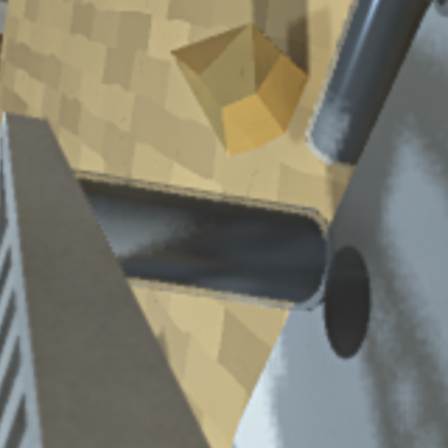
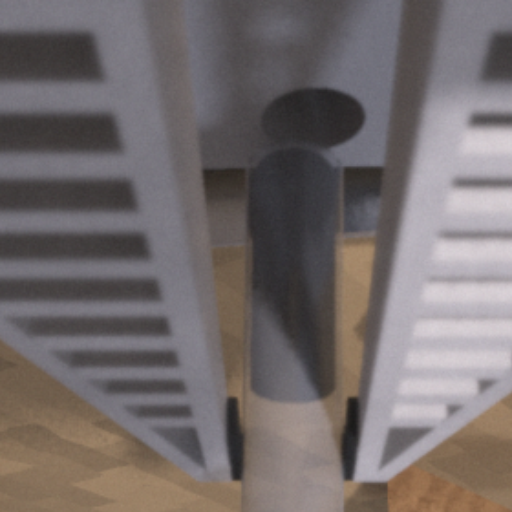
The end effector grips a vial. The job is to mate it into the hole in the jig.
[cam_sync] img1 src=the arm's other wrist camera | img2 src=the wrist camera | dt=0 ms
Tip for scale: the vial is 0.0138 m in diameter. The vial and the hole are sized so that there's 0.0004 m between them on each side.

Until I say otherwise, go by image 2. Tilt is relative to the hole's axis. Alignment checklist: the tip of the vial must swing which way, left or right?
left
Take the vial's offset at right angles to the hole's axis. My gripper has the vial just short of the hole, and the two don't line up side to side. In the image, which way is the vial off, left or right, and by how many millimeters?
Left, 3 mm
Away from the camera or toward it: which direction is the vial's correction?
Toward the camera.
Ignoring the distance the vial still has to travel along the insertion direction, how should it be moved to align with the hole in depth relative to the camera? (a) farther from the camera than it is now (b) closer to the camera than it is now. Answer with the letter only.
b
